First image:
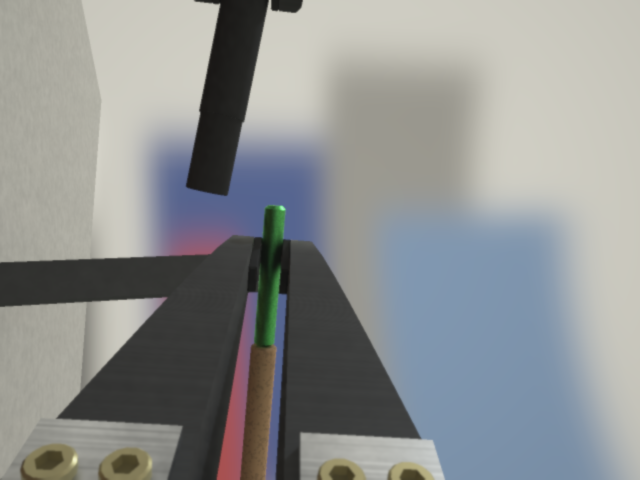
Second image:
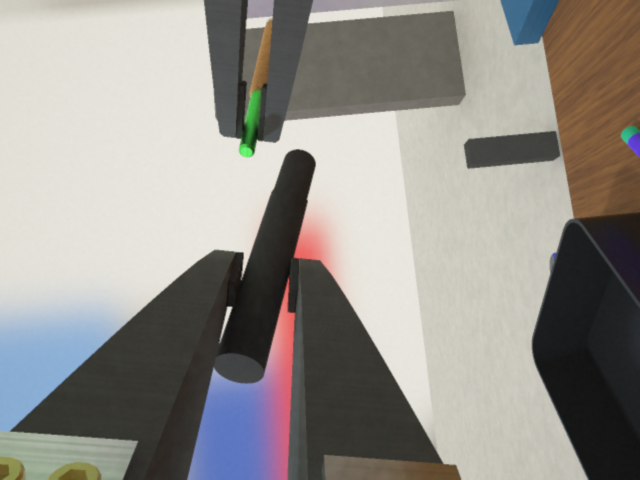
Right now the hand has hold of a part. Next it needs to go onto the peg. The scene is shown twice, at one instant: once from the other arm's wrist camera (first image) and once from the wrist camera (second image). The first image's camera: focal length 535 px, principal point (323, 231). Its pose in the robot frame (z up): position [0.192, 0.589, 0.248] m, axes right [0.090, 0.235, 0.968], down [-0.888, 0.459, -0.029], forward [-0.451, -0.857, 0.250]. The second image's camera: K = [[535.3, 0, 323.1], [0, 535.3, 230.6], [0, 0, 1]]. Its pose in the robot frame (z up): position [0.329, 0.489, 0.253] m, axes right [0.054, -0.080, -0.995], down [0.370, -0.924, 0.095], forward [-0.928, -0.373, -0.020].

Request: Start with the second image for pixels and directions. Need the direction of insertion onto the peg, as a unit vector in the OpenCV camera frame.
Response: [0.01, -0.68, 0.73]
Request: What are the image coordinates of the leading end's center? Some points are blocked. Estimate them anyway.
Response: (299, 162)
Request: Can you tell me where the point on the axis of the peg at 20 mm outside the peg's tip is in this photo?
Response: (239, 184)
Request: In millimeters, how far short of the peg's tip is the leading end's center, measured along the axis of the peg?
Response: 2 mm
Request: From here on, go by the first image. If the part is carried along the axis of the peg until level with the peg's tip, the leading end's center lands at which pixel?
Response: (206, 199)
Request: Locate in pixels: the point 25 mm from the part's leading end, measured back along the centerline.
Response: (223, 109)
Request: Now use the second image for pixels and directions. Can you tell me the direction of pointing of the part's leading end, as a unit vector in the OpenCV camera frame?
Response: [0.14, -0.67, 0.73]
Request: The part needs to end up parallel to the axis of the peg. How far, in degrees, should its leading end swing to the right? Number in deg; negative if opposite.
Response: -7.1
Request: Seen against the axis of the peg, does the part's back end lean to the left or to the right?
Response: left
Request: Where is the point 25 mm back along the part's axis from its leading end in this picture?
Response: (287, 203)
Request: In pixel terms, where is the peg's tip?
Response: (246, 152)
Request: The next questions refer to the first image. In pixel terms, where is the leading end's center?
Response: (206, 191)
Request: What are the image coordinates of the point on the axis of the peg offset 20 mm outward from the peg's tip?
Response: (280, 139)
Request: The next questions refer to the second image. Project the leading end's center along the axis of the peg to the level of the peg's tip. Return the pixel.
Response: (300, 158)
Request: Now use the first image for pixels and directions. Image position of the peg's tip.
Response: (275, 205)
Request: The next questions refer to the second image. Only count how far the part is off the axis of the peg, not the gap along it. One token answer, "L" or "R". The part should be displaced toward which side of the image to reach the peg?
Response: L
